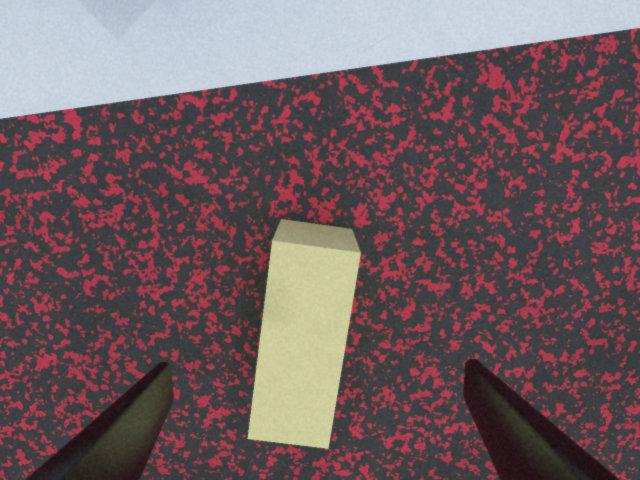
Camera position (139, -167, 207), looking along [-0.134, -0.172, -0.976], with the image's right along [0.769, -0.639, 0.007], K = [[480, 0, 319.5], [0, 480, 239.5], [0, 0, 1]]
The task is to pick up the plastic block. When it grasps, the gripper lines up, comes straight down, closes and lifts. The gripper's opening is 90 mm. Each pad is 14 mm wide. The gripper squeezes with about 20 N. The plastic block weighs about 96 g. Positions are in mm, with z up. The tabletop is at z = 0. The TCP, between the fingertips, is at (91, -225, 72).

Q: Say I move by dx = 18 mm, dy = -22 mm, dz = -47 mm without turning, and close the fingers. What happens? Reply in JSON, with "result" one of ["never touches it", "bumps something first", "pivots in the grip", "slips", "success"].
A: {"result": "bumps something first"}

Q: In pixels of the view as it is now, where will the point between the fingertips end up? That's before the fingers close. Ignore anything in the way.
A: (385, 333)

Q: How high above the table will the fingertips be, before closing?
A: 25 mm

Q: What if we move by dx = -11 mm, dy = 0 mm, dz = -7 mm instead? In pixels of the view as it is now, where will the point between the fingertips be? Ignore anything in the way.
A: (293, 388)

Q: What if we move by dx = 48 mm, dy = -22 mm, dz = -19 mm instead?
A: (466, 314)

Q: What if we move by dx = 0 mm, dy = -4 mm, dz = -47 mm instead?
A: (324, 328)

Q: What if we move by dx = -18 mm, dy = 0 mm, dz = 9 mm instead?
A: (271, 431)

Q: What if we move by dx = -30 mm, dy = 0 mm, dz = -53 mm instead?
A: (263, 358)

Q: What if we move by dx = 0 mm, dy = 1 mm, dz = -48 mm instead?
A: (316, 318)

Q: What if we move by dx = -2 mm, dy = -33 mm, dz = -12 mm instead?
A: (376, 433)
